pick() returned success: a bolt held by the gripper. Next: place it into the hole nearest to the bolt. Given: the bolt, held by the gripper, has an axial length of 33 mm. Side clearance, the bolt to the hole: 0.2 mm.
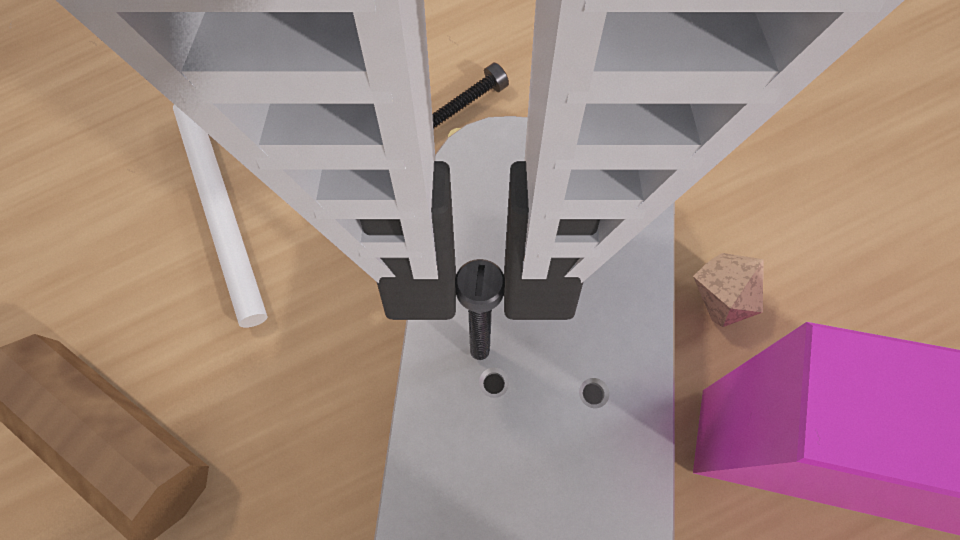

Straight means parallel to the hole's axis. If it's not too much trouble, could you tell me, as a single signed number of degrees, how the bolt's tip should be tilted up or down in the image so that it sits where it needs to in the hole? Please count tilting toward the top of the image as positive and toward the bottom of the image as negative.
+7°

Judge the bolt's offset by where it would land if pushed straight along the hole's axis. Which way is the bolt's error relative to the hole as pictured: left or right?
Left

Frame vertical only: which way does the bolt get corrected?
Toward the bottom

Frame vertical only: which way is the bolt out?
Toward the top
